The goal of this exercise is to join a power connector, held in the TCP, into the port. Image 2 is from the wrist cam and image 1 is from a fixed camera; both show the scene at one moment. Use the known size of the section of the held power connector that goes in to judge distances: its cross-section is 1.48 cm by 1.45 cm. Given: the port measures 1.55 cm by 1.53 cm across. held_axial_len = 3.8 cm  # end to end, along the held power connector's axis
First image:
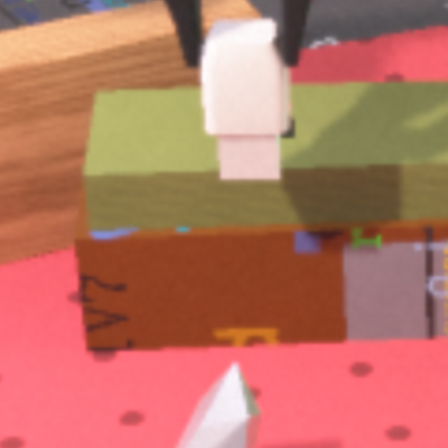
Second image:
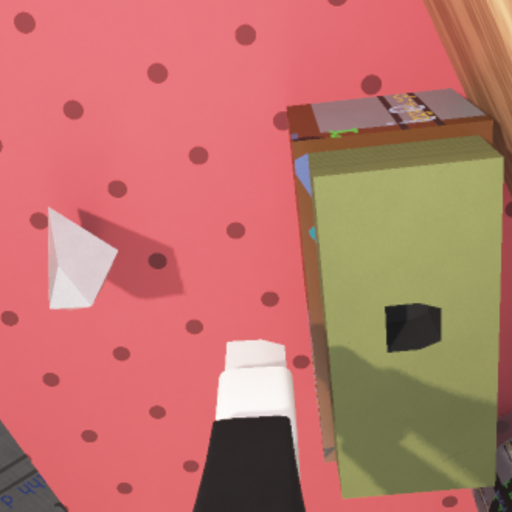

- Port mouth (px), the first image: [267, 125]
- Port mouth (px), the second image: [413, 327]
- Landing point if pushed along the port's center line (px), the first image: [254, 206]

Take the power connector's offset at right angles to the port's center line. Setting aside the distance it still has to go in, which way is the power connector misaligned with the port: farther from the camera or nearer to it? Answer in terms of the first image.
Nearer

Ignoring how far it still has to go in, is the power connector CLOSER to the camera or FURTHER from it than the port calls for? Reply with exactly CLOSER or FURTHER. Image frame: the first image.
CLOSER
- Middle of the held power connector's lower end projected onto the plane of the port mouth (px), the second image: [257, 333]
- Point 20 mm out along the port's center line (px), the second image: [434, 378]
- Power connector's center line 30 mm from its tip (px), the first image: [244, 61]
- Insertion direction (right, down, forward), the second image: [0.00, -0.33, 0.94]
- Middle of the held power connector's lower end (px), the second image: [257, 363]
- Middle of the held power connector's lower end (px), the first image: [251, 165]
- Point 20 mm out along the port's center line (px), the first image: [263, 60]

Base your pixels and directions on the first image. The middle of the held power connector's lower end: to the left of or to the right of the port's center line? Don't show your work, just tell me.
Left

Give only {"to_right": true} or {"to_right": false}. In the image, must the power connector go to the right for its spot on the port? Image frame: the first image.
{"to_right": true}
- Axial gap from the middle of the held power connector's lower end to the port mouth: 1.19 cm
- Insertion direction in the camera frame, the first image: [-0.01, 0.85, 0.53]
